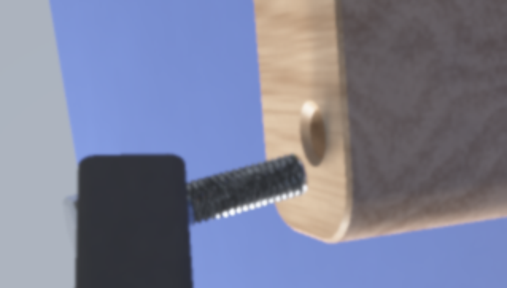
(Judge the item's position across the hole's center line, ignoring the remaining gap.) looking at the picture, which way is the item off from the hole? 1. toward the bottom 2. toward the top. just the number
1

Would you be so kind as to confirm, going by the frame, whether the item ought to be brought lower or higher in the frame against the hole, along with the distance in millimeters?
Higher, 5.0 mm

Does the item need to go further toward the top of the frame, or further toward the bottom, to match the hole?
Further toward the top

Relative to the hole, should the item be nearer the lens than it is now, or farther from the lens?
Farther

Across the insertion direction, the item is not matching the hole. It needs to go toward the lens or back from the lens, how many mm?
Back from the lens, 1.1 mm.

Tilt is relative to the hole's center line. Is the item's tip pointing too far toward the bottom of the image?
No

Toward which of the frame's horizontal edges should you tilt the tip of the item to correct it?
Toward the bottom edge

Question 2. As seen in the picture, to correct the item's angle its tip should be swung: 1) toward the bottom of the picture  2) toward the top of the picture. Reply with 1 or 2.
1
